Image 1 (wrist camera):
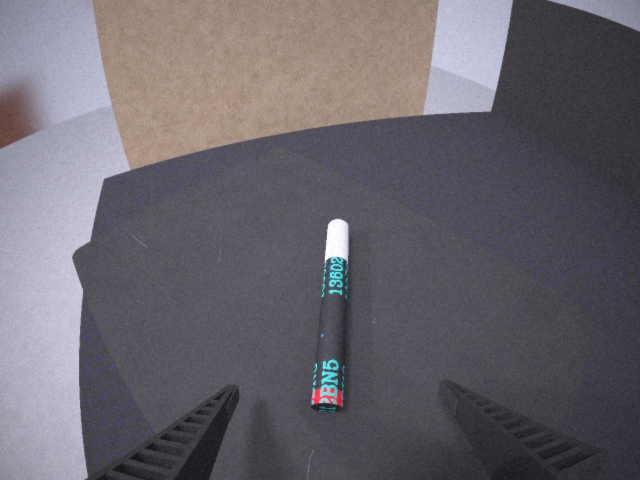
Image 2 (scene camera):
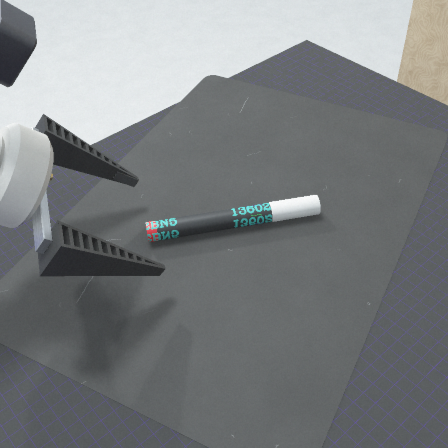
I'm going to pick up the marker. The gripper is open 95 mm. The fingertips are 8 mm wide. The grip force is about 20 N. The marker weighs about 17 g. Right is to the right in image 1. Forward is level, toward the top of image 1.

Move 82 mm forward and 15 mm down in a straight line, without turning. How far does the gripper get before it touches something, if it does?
All the way
